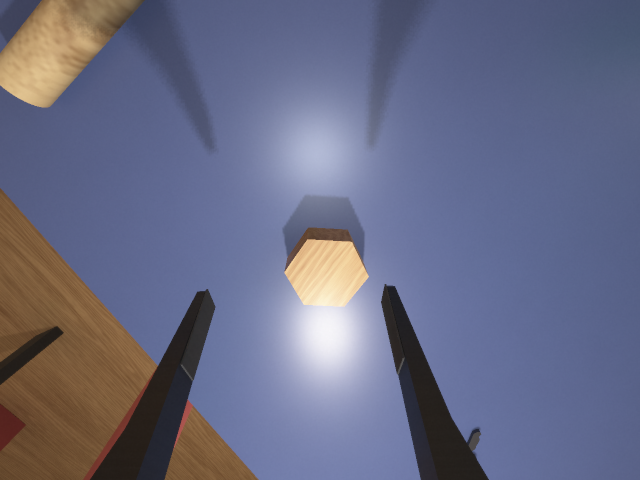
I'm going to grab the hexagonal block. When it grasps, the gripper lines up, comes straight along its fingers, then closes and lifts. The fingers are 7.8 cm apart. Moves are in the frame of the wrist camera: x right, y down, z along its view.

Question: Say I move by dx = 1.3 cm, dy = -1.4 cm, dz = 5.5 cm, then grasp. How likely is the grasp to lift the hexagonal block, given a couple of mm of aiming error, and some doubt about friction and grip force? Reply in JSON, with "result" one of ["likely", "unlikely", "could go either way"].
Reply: {"result": "likely"}
